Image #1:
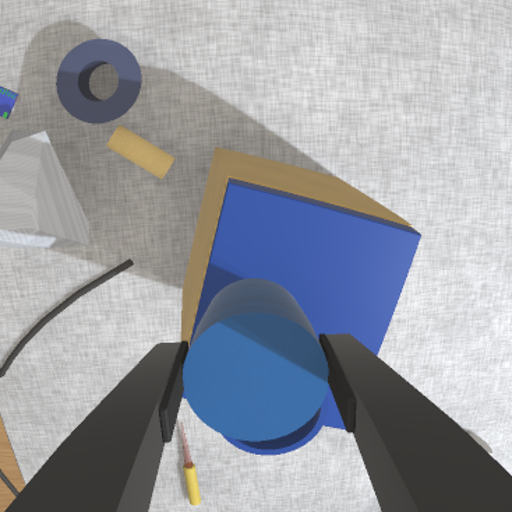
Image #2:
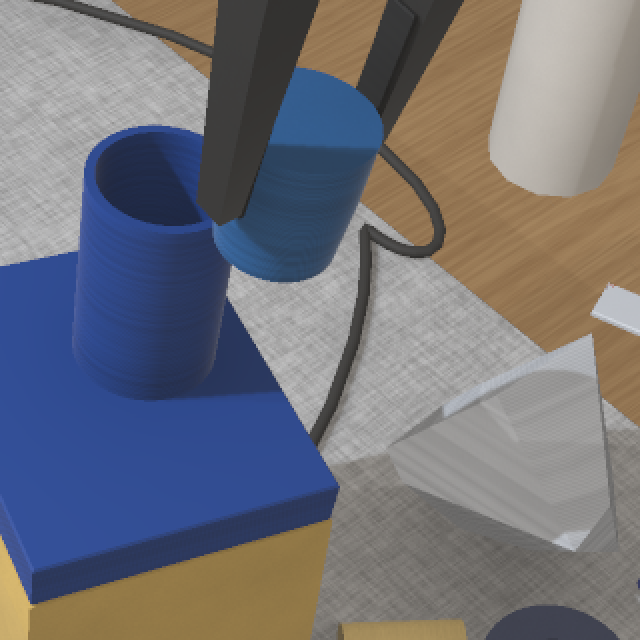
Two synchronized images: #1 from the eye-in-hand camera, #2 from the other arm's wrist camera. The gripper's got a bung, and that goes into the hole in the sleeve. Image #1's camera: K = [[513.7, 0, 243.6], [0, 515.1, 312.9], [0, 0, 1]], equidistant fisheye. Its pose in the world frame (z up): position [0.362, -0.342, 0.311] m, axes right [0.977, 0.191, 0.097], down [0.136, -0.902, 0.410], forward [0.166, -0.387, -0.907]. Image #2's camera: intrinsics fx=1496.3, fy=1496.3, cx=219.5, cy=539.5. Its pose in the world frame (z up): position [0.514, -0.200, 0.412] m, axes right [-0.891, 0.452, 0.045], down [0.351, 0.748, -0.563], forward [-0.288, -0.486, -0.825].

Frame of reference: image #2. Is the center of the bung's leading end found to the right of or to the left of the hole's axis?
right
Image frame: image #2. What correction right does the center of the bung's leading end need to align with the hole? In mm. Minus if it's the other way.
-25.7
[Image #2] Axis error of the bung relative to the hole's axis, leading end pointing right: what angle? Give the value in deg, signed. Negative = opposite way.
-1
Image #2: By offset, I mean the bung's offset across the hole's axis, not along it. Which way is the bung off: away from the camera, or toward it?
toward
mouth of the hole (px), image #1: (270, 410)
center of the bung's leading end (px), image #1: (253, 324)
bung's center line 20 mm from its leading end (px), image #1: (254, 357)
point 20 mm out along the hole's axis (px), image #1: (274, 449)
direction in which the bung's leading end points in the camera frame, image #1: [0.00, -0.37, 0.93]
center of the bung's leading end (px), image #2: (274, 237)
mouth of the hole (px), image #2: (165, 177)
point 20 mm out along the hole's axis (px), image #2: (174, 104)
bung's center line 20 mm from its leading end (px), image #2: (292, 165)
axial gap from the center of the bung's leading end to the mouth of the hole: 4.3 mm
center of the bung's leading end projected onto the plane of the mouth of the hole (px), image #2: (271, 252)
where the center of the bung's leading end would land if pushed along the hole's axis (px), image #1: (253, 318)
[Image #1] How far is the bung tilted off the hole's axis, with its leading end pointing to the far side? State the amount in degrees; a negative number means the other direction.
1
